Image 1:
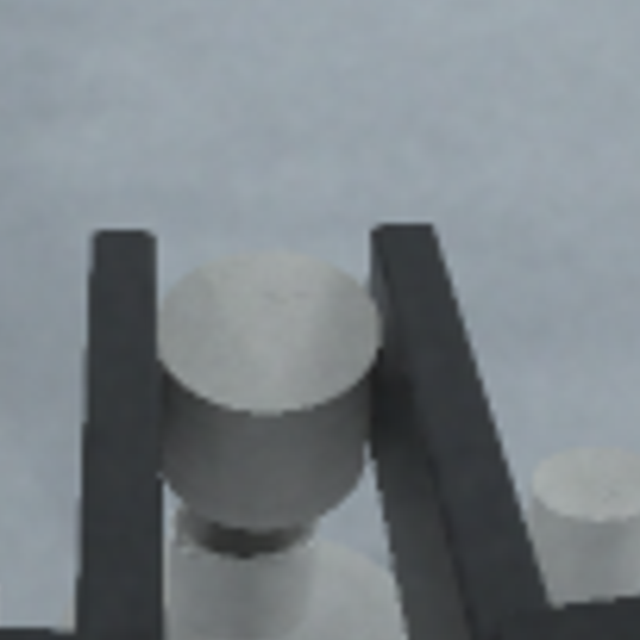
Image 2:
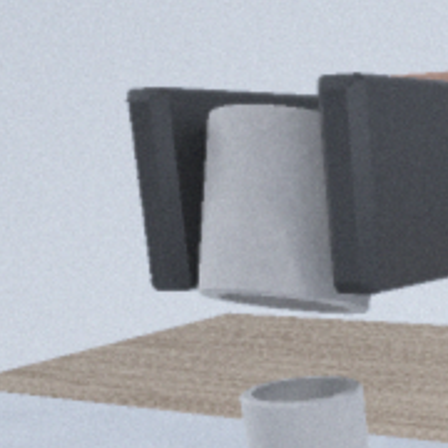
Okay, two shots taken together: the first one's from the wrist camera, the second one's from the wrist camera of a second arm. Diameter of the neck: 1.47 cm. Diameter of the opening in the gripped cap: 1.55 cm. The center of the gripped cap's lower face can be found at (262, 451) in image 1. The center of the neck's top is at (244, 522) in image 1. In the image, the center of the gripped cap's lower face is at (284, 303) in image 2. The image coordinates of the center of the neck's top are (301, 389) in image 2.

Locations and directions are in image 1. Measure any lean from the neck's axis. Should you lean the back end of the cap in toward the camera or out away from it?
away
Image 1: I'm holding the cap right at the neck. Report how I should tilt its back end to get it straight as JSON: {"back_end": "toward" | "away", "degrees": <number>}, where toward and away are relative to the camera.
{"back_end": "away", "degrees": 18}
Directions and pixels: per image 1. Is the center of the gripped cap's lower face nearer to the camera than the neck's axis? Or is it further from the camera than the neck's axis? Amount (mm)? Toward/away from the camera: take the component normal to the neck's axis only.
nearer, 1 mm
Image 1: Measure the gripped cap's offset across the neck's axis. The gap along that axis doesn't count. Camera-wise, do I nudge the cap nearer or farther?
farther
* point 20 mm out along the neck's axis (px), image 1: (249, 369)
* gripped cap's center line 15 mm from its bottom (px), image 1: (266, 362)
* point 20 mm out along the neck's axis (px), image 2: (279, 219)
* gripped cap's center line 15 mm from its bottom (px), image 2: (293, 174)
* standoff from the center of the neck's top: 10 mm
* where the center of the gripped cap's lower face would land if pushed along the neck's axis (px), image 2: (295, 387)
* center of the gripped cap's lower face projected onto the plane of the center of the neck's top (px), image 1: (259, 526)
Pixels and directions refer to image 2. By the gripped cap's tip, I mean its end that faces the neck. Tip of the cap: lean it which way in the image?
Right
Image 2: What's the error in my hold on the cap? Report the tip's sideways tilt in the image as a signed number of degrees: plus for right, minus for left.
-11°
